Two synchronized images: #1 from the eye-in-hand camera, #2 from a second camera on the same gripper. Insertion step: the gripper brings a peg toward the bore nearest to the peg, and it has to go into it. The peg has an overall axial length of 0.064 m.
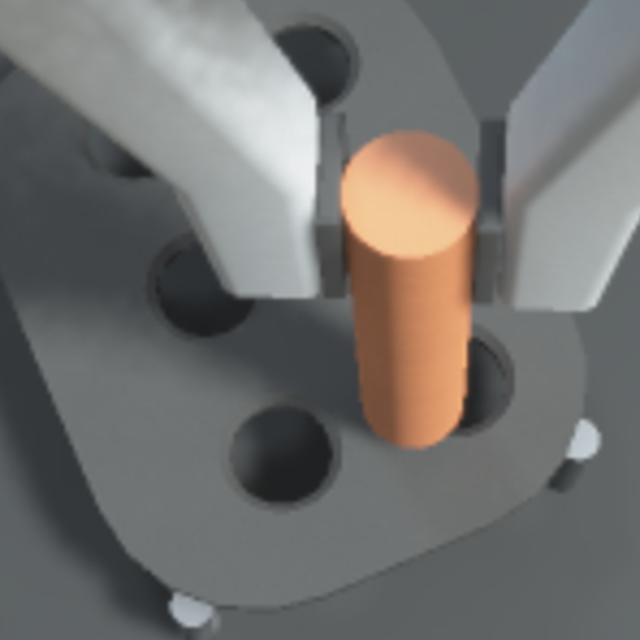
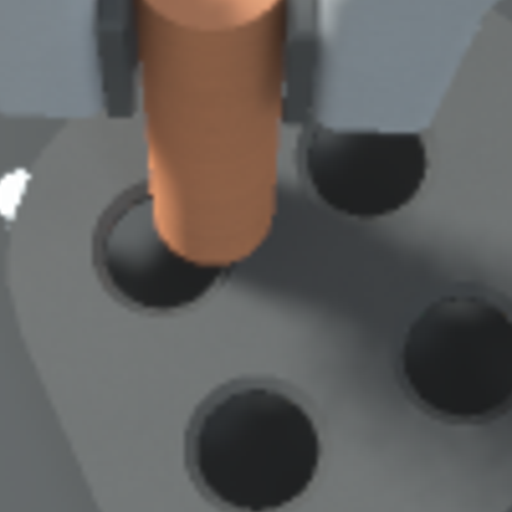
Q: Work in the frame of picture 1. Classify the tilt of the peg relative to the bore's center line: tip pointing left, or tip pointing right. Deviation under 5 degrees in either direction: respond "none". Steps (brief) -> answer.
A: Tip at [412, 398]
50 mm back along its center line: [410, 249]
If it were straight, that would be at [439, 251]
The difference has a component of 28.4 px left
At about 10.84 px/mm, that's 28.4 / 10.84 = 2.6 mm
Its top leans asin(2.6 / 50) = 3° that way, so its tip points right
=> none
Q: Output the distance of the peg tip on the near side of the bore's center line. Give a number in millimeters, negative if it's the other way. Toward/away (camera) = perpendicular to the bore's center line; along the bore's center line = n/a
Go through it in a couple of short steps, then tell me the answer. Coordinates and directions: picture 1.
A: Picture 1: tip at [412, 398], bore at [454, 378]
Picture 2: tip at [213, 207], bore at [163, 247]
Let g be the gap along the axis, d the offset away from picture 1's camera, and s the offset to the right in picture 1
s ≈ -4.3 mm
In picture 1 it looks -3.5 mm out along the axis: 0.29 g + 0.96 d + 0.03 s = -3.5
In picture 2 it looks 2.5 mm out along the axis: 0.29 g - 0.86 d + 0.43 s = 2.5
Solving: g = 2.4 mm, d = -4.2 mm
=> 4.2
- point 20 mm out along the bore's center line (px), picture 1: [467, 326]
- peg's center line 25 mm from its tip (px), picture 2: [212, 125]
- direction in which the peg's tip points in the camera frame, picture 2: [0.06, 0.18, 0.98]
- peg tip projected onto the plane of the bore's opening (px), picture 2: [214, 214]
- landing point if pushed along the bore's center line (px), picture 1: [411, 404]
